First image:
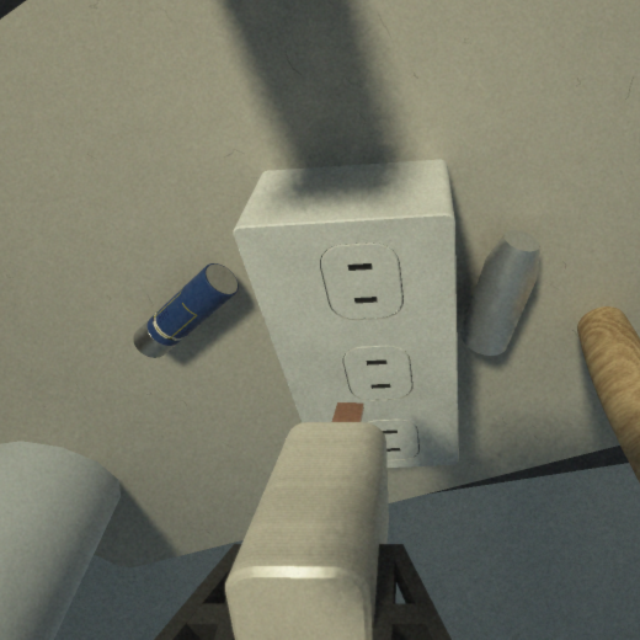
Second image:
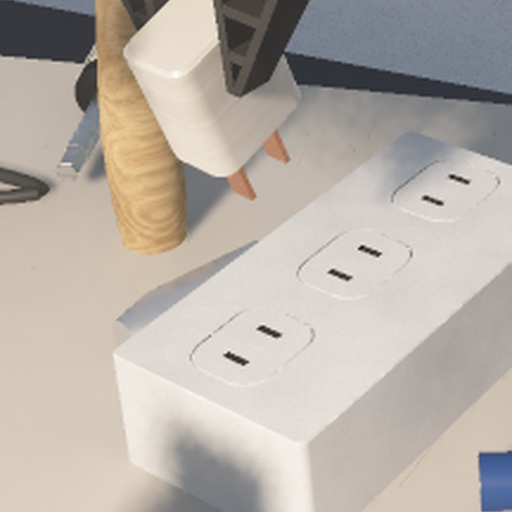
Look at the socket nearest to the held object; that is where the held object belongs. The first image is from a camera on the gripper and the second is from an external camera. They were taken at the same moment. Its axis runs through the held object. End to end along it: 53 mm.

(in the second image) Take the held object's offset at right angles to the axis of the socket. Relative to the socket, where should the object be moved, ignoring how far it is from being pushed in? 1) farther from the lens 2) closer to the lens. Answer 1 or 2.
2
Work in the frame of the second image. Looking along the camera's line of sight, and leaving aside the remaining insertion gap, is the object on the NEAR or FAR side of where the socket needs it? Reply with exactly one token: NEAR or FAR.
FAR
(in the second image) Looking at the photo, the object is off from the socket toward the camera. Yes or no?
No
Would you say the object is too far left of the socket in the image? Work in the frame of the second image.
No
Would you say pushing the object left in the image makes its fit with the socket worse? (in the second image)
No
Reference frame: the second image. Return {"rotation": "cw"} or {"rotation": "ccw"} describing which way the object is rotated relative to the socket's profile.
{"rotation": "cw"}
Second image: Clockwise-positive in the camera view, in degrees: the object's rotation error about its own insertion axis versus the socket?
4°
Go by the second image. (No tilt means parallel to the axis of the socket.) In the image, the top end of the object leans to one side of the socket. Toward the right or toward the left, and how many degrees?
Toward the left, 14°
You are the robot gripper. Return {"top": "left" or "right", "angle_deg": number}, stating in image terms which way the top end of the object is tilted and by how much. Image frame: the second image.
{"top": "left", "angle_deg": 14}
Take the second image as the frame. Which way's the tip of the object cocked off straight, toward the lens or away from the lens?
Away
